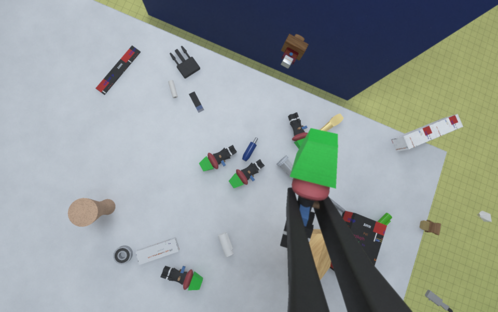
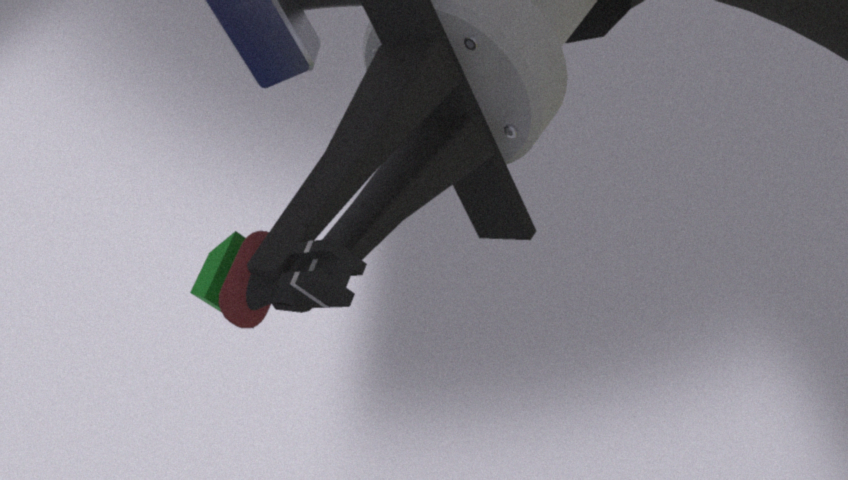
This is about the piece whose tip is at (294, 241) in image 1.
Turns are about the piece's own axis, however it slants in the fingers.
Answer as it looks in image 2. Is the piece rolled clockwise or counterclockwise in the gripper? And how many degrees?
counterclockwise, 18°
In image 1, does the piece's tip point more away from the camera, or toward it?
away
